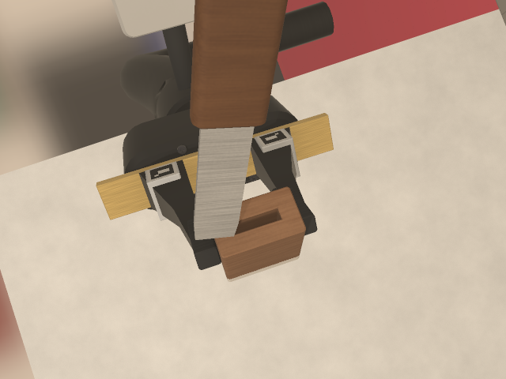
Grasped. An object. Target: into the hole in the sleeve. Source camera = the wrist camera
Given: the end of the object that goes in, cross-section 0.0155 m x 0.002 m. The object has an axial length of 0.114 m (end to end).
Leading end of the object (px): (214, 237)
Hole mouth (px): (256, 220)
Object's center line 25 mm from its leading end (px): (220, 188)
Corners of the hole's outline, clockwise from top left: (231, 223), (277, 207), (282, 218), (234, 234)
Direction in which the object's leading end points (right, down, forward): [-0.13, 0.69, 0.71]
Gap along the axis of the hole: 1.7 mm
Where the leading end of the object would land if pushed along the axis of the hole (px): (215, 238)
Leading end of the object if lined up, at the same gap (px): (256, 219)
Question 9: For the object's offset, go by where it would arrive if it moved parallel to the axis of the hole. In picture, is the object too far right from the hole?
No
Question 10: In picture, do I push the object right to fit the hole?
Yes
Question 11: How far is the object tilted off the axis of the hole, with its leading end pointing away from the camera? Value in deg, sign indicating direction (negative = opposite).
-19.3
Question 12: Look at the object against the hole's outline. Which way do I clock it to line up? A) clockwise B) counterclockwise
B
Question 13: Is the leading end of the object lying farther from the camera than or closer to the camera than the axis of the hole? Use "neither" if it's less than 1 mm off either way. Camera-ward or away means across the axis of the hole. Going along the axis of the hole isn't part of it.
Closer
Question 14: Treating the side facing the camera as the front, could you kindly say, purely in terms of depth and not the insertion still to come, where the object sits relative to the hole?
In front of it
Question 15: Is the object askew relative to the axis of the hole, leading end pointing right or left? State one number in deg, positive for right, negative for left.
-10.6
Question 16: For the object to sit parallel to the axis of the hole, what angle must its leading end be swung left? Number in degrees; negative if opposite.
-10.6
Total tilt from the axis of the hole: 21.9 degrees
